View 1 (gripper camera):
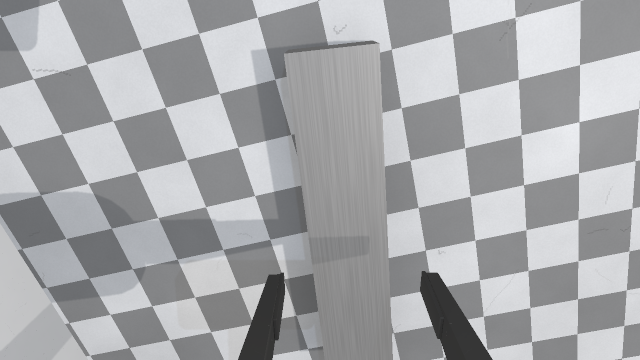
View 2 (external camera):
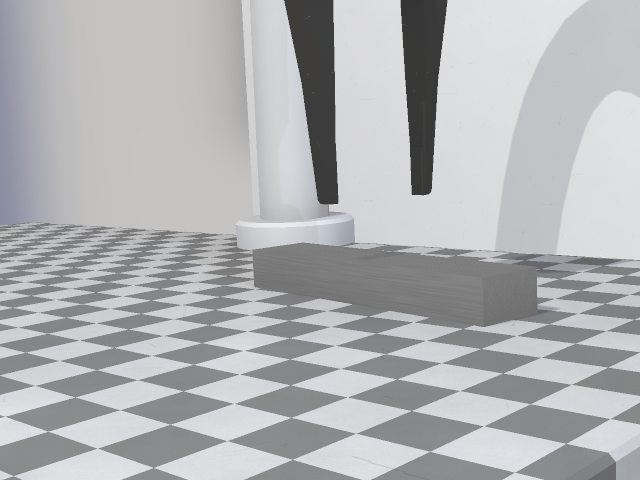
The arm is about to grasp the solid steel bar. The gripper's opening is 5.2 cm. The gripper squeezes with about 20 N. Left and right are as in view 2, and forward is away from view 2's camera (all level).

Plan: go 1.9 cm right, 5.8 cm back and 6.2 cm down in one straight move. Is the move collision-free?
No
